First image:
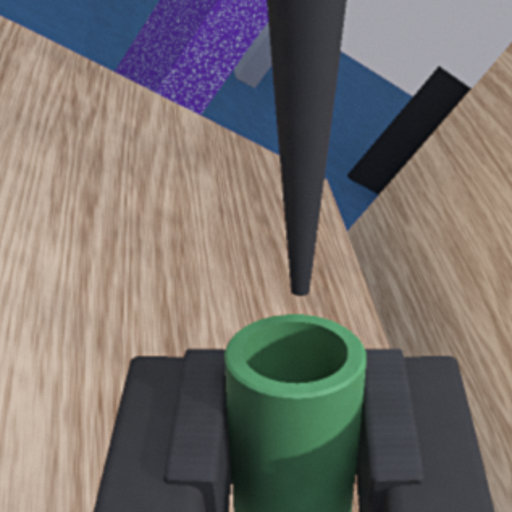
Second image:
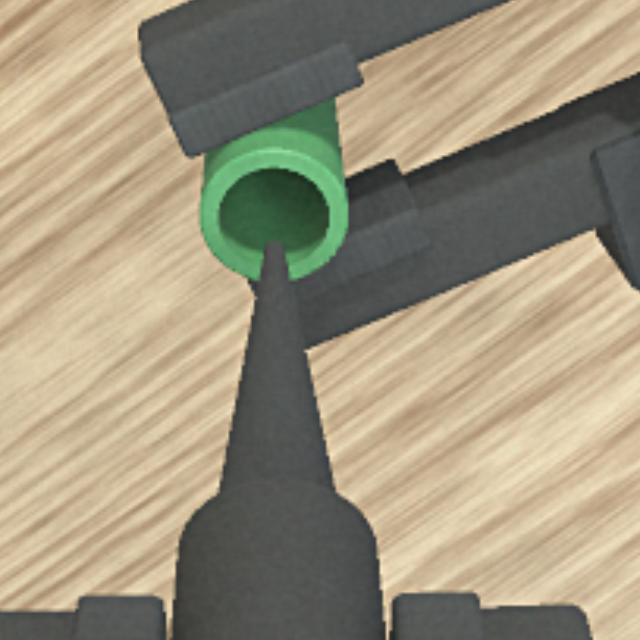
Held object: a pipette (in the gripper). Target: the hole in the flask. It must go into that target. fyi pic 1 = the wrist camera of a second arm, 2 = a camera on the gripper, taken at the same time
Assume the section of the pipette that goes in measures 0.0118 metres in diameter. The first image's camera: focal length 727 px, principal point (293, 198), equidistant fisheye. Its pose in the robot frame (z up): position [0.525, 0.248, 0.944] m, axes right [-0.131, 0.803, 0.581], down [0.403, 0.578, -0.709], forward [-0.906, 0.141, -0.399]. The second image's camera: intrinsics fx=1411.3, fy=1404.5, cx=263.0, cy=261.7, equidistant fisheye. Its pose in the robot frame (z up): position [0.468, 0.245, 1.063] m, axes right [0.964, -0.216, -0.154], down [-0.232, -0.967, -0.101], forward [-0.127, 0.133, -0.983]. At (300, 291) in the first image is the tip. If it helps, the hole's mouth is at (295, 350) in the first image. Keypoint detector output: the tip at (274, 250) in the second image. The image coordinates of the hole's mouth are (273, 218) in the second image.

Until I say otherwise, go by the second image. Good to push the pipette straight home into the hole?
Yes. It's lined up and straight, so push it straight in.
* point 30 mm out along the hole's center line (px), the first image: (299, 132)
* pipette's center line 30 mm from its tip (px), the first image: (305, 52)
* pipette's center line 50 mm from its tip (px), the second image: (277, 514)
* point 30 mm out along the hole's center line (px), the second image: (275, 345)
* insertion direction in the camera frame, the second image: [0.00, -0.47, 0.88]
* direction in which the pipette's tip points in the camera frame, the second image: [0.00, -0.47, 0.88]
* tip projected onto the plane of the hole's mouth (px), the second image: (274, 215)
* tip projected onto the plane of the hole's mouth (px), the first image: (298, 351)

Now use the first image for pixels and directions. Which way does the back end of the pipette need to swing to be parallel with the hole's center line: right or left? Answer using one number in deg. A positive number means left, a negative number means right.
0

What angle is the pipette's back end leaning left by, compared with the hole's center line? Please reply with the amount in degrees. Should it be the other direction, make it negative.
0

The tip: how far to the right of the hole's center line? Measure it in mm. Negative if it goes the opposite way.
0

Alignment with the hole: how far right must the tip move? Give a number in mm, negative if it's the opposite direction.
0
